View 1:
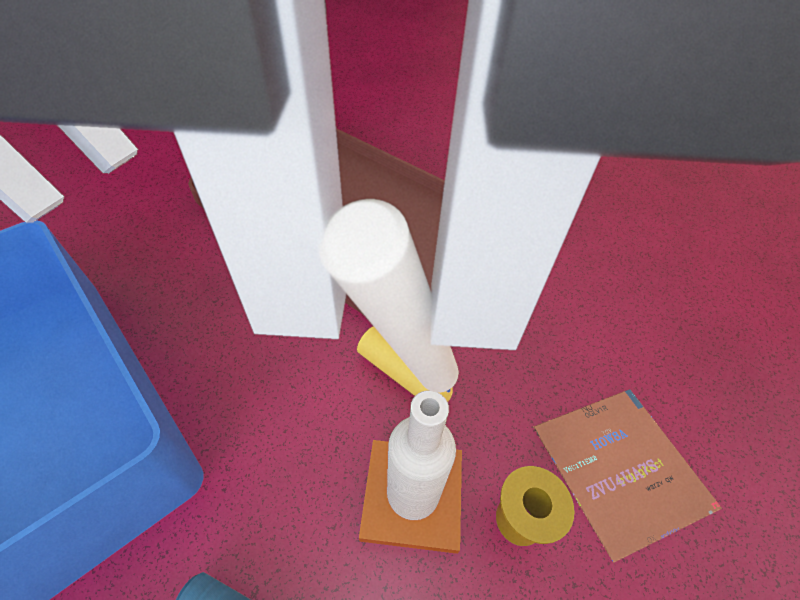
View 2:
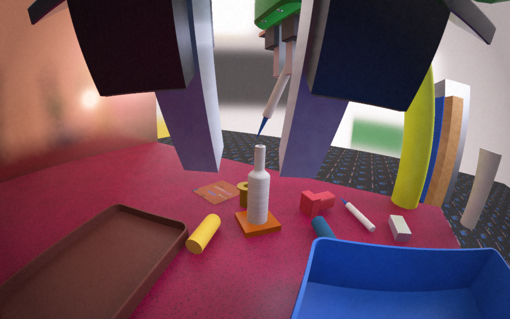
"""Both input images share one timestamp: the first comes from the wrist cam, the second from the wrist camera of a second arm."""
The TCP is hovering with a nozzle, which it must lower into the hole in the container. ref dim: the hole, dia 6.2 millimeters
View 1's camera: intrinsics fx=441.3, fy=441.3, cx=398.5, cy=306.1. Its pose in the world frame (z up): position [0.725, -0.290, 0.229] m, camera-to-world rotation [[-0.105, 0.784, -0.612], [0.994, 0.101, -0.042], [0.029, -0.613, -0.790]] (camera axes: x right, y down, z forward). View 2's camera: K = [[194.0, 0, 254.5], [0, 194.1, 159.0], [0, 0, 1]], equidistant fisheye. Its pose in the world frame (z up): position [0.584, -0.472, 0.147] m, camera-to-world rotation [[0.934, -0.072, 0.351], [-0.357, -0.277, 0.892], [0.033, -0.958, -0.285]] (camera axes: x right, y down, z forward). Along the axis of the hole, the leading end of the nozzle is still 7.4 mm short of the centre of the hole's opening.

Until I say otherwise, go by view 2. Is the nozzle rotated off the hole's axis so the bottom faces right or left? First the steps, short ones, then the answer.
Bottom at (256, 138)
50 mm back along its center line: (275, 96)
If it were straight, that would be at (258, 92)
The difference has a component of 17.3 px right
At about 0.95 px/mm, that's 17.3 / 0.95 = 18.2 mm
Its upper end leans asin(18.2 / 50) = 21° that way, so its bottom points left
Answer: Left
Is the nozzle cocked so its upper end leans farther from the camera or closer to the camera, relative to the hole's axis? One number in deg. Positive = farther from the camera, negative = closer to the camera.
-4
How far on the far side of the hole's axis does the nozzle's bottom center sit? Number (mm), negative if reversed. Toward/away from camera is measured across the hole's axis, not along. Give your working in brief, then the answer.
View 2: bottom at (256, 138), hole at (260, 145)
View 1: bottom at (448, 390), hole at (429, 407)
Let g be the gap along the axis, d the offset away from view 2's camera, and s the offset to the right in view 2
s ≈ -4.1 mm
In view 2 it looks 8.0 mm out along the axis: 0.98 g + 0.22 d = 8.0
In view 1 it looks 4.6 mm across the axis (right is positive): 0.96 d - 0.27 s = 4.6
Solving: g = 7.3 mm, d = 3.6 mm
Answer: 3.6
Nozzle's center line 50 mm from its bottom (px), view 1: (424, 347)
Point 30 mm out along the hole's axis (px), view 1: (439, 356)
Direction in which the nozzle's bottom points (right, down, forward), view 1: [0.20, 0.34, 0.92]
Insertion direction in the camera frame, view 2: [-0.03, 0.96, 0.28]
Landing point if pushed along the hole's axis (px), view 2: (256, 145)
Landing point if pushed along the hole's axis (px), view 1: (445, 401)
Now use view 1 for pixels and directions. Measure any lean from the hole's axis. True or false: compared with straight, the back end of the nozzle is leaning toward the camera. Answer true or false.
true
